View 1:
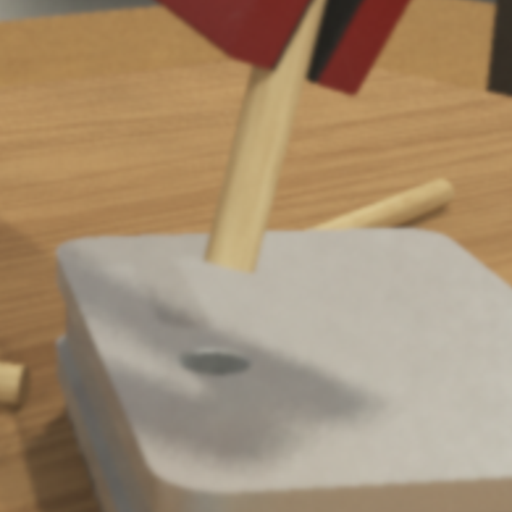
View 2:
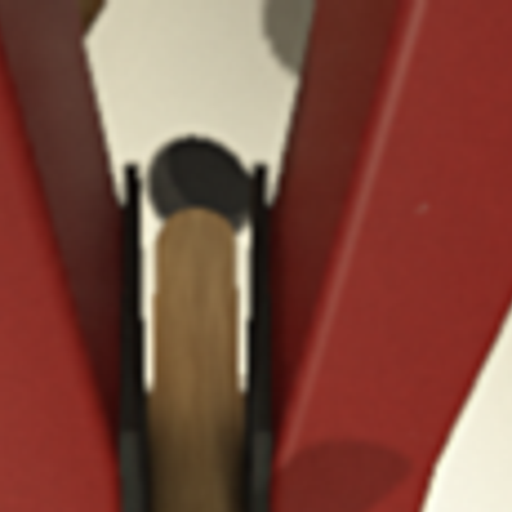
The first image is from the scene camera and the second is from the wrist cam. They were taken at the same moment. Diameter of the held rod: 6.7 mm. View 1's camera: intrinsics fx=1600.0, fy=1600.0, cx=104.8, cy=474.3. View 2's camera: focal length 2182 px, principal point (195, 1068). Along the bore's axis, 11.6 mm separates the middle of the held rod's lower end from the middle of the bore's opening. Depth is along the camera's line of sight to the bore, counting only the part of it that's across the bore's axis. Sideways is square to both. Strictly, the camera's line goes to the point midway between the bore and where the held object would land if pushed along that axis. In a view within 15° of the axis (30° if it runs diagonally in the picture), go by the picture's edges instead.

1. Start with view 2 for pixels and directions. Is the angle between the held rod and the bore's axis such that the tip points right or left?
Left

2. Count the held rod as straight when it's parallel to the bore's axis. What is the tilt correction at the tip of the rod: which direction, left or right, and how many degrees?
Right, 15°

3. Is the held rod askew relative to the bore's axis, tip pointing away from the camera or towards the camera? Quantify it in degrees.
Away, 9 deg

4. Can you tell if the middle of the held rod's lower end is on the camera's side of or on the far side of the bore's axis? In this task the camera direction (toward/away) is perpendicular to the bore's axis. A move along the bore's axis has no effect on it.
Camera's side

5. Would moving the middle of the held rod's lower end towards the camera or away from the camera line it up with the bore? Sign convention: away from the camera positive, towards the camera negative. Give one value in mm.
+2.9

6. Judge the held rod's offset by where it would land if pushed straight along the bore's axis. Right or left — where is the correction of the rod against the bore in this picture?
Left

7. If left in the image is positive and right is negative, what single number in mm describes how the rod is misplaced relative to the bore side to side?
-2.2 mm

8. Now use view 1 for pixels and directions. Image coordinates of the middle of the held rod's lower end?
(228, 266)

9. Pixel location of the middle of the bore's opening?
(214, 361)

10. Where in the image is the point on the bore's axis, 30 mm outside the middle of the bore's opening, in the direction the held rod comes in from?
(224, 127)

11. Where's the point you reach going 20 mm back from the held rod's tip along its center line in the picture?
(268, 109)

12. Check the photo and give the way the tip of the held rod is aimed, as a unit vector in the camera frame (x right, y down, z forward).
[-0.23, 0.95, 0.21]

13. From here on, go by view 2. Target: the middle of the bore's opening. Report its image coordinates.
(200, 191)

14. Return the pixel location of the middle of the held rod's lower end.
(195, 249)

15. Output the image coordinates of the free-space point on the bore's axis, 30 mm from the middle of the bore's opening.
(80, 381)

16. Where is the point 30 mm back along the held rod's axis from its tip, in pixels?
(195, 465)

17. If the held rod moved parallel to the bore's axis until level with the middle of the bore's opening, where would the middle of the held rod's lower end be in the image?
(238, 180)

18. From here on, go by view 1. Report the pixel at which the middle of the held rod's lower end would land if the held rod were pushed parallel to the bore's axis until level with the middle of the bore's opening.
(224, 352)
